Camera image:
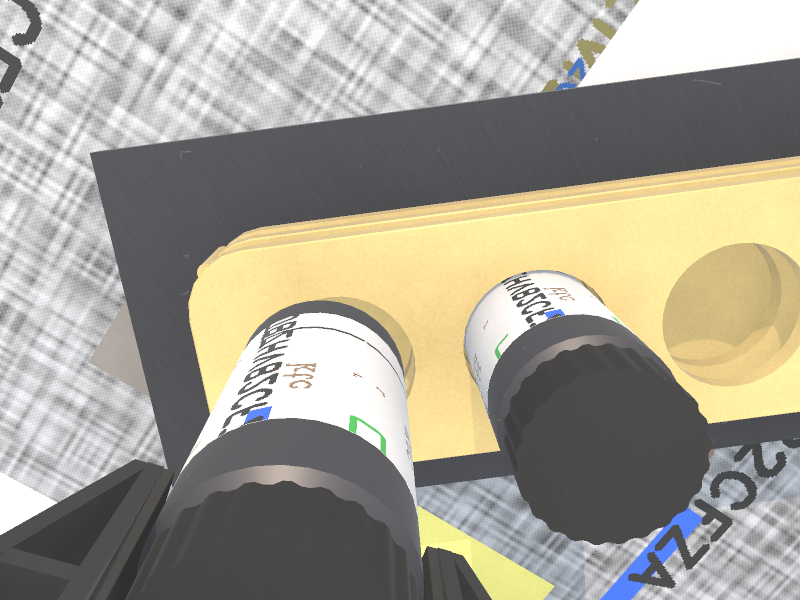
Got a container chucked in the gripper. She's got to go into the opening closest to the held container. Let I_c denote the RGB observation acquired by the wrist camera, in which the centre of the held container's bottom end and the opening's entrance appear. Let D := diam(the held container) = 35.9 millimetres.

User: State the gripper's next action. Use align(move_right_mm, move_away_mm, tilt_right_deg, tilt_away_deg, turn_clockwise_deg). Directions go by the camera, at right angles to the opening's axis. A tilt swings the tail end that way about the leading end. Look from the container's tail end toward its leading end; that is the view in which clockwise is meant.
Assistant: align(3.8, 6.4, 0, 0, 0)
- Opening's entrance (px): [340, 368]
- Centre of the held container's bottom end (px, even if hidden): [322, 375]
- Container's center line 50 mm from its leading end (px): [299, 498]
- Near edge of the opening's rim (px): [351, 297]
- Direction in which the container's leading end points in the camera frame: [-0.03, -0.28, 0.96]
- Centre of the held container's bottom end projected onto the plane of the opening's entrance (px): [329, 342]
